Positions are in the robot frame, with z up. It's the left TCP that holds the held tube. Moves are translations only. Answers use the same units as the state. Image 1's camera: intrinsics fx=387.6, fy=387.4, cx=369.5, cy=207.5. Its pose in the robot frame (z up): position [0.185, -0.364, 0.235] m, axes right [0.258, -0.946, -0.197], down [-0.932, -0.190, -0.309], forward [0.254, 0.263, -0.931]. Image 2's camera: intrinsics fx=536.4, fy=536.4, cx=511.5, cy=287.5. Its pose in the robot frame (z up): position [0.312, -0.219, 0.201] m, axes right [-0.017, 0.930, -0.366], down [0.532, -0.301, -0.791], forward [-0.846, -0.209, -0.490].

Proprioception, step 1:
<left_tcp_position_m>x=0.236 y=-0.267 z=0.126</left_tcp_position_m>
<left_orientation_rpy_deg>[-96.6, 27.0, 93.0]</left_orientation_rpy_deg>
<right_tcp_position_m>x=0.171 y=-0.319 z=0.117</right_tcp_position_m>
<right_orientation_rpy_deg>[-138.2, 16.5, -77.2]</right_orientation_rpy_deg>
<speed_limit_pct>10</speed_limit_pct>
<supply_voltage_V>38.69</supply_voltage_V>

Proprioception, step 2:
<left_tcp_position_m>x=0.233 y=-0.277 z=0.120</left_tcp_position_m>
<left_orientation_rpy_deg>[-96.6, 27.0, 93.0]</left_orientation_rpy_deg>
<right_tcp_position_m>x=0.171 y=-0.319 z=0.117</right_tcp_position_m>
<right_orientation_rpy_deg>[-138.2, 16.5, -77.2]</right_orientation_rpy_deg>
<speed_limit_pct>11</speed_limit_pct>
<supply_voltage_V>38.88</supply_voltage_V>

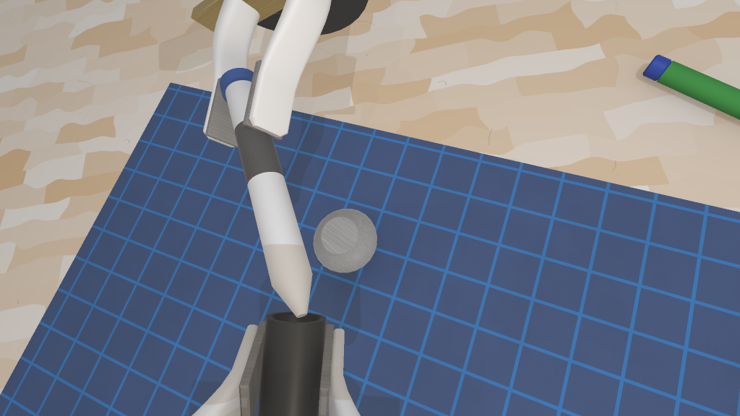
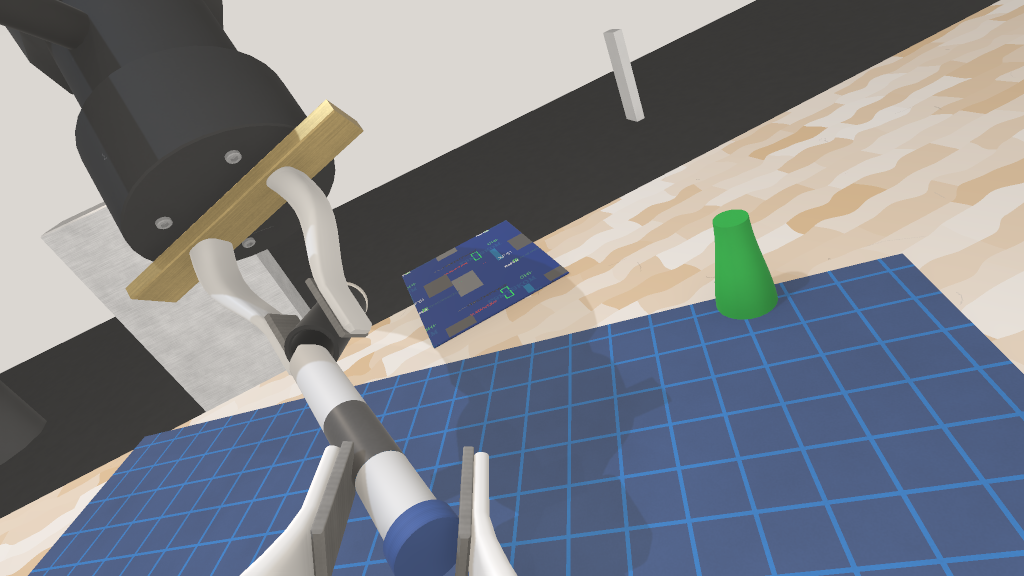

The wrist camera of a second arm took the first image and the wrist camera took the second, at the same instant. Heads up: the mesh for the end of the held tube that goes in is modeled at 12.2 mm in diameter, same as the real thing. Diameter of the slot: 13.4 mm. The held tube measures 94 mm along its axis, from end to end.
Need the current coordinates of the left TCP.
x=0.233 y=-0.277 z=0.120
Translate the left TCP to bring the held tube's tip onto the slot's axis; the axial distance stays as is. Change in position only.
x=0.000 y=0.002 z=-0.002
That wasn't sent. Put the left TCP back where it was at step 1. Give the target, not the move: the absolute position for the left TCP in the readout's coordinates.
x=0.236 y=-0.267 z=0.126
